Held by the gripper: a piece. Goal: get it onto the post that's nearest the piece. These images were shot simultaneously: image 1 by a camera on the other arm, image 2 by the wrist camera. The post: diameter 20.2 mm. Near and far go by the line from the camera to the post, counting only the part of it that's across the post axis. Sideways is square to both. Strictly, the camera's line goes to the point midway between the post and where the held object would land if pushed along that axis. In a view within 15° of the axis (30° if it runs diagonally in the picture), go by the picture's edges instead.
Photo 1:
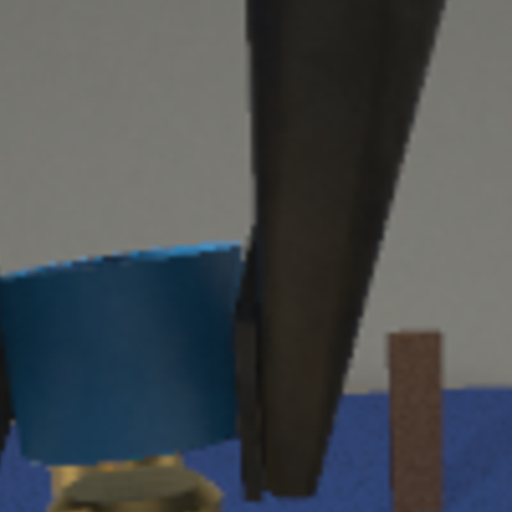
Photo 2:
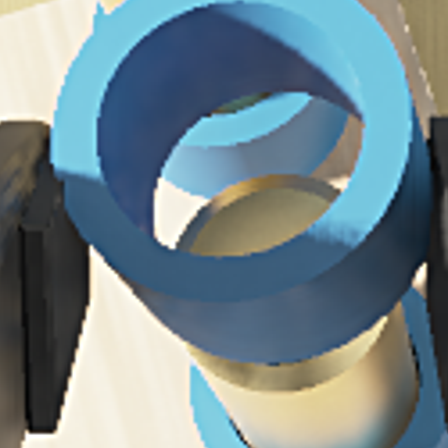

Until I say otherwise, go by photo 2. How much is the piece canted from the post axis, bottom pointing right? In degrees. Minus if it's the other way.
3

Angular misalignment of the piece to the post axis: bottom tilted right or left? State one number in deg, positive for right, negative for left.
3
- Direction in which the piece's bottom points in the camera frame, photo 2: [0.16, 0.35, 0.92]
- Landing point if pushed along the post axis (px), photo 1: x=143, y=472
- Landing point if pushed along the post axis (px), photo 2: x=279, y=220
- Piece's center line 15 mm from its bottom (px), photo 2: x=242, y=150
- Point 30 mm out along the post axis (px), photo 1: x=111, y=220
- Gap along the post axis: 4.6 mm
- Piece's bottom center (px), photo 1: x=140, y=434
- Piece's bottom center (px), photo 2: x=273, y=205
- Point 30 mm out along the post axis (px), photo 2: x=231, y=168

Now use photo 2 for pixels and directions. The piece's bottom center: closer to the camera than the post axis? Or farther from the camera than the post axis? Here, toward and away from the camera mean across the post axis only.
Farther
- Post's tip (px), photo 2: x=276, y=275
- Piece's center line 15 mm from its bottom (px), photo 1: x=123, y=308
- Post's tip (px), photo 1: x=132, y=483

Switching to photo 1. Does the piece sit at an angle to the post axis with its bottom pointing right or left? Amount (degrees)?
3° right

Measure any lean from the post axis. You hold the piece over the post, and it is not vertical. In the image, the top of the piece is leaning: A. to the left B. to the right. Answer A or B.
A
